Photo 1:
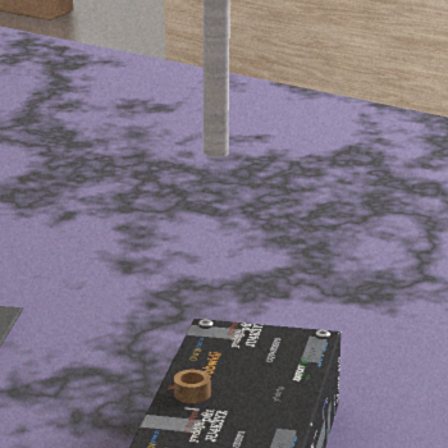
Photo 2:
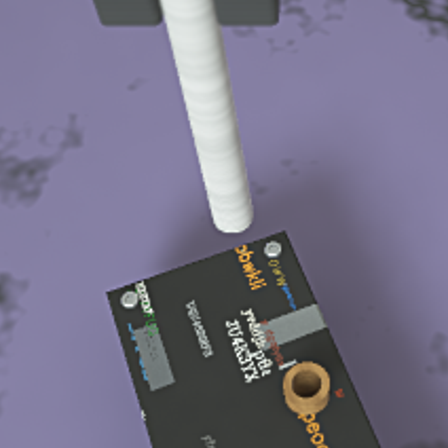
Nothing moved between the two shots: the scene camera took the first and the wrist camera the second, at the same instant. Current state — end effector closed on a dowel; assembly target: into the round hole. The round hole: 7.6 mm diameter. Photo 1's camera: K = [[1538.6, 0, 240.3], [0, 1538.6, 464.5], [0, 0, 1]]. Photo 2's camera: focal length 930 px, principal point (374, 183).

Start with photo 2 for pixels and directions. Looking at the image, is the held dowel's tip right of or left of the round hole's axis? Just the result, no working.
Left
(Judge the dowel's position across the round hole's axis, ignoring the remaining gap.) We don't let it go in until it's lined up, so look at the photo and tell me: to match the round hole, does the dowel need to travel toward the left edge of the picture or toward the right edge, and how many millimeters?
Toward the right edge, 9.7 mm
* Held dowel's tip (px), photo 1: (215, 153)
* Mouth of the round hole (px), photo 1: (191, 378)
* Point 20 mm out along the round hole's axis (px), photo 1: (190, 320)
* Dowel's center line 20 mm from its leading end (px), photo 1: (216, 83)
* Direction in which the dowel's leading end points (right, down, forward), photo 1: [-0.01, 0.86, 0.51]
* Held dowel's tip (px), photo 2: (233, 215)
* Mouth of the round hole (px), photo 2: (306, 383)
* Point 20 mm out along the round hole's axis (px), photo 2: (302, 348)
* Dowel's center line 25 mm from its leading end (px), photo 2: (216, 132)
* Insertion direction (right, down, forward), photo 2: [-0.02, 0.58, 0.82]
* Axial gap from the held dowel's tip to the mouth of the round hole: 75.5 mm
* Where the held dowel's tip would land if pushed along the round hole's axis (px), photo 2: (266, 385)
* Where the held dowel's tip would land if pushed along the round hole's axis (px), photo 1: (218, 386)
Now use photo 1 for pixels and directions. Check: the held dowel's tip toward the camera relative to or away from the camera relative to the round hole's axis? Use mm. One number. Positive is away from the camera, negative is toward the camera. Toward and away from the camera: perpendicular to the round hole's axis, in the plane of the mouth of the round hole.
-5.5
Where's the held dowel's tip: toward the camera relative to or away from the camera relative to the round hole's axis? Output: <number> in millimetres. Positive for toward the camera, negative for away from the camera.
5.5
